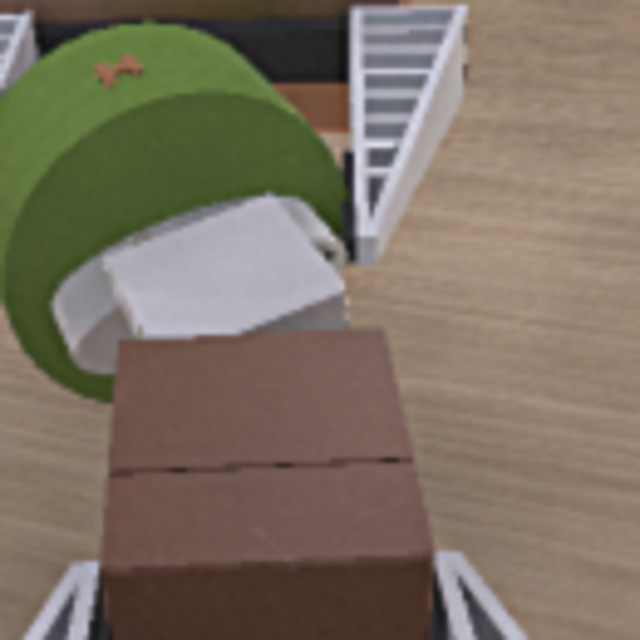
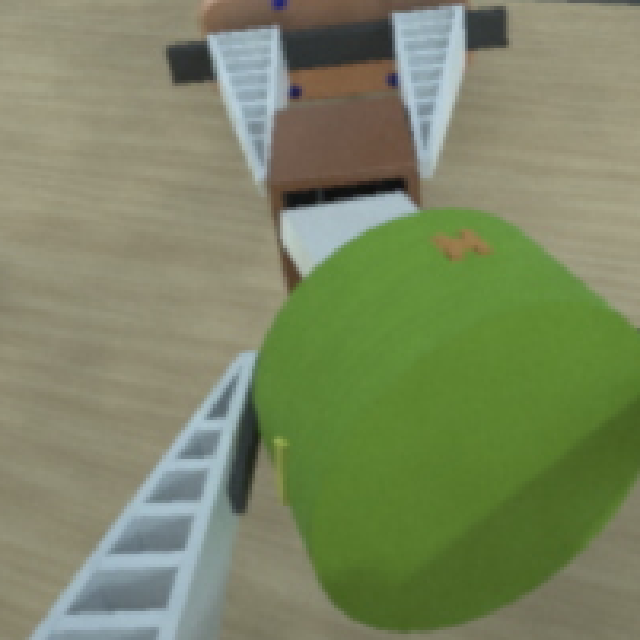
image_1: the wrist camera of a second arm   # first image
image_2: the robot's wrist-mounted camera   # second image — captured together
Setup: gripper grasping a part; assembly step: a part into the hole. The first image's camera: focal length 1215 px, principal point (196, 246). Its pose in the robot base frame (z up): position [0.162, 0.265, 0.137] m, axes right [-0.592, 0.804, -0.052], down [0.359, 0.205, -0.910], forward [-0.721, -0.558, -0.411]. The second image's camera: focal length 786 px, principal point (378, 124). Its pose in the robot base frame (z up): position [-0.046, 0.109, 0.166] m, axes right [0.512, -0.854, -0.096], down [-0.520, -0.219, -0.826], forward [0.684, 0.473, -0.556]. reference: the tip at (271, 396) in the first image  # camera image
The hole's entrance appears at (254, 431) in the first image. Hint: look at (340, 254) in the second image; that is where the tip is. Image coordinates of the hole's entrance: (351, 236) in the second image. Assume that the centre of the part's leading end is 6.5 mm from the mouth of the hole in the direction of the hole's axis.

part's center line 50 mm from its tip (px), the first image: (154, 215)
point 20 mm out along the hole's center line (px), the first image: (248, 337)
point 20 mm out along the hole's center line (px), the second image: (355, 293)
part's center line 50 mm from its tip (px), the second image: (456, 413)
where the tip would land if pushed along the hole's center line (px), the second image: (339, 237)
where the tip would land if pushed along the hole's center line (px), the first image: (274, 429)
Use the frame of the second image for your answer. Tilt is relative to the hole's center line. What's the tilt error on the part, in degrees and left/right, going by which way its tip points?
19° left
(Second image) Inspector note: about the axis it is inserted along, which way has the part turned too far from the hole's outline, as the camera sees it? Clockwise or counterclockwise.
clockwise
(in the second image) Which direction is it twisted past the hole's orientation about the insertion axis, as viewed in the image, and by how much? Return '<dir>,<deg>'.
clockwise,9
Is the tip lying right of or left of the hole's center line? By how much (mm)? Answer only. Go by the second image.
left, 2.5 mm
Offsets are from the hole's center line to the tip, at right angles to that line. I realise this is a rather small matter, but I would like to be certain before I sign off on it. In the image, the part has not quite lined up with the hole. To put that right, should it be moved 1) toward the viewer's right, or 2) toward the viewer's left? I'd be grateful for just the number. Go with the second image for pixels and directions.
1
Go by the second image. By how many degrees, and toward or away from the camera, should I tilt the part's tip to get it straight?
2 degrees, toward the camera.
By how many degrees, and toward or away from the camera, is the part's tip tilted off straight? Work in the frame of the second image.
2 degrees, away from the camera.
